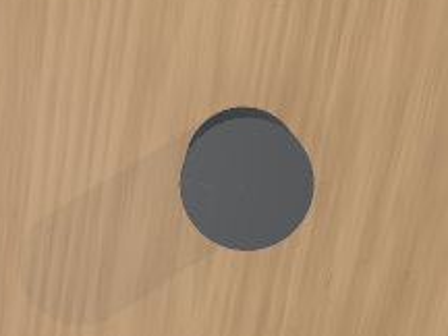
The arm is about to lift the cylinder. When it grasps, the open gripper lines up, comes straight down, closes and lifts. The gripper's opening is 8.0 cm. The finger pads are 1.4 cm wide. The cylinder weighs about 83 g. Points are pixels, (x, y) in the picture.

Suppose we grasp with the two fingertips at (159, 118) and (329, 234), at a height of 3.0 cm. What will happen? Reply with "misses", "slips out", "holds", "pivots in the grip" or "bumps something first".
holds
